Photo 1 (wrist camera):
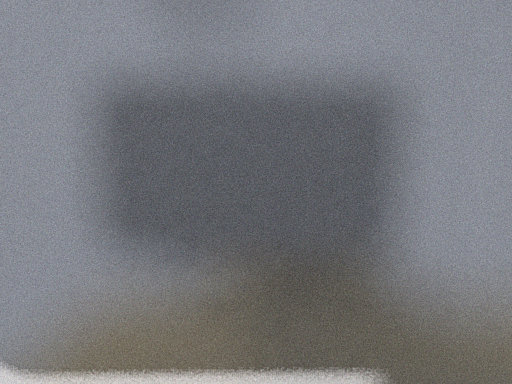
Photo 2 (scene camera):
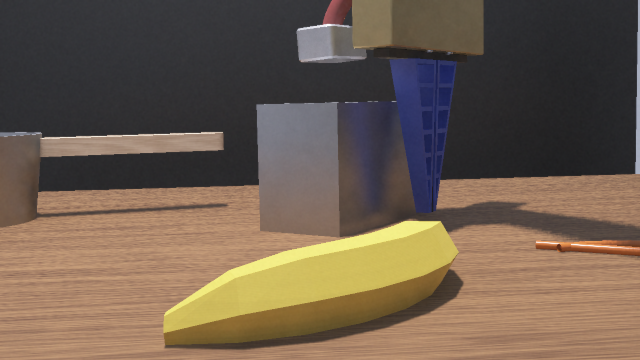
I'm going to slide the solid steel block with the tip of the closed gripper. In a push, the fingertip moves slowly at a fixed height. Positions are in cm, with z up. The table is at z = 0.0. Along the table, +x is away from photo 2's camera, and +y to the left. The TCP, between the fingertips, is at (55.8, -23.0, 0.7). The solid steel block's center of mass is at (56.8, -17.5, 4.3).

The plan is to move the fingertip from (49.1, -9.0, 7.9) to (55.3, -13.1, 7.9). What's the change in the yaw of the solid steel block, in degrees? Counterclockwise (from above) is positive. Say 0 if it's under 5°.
-10
